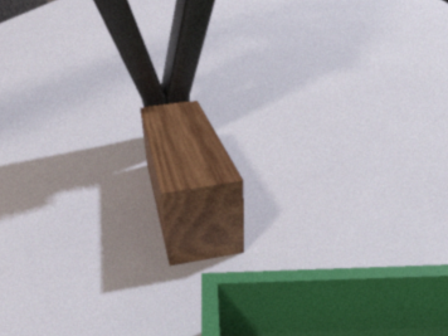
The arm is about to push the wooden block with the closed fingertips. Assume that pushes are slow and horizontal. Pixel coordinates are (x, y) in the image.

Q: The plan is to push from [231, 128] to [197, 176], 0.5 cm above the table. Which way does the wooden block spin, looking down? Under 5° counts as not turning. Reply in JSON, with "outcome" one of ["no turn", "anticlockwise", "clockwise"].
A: {"outcome": "anticlockwise"}
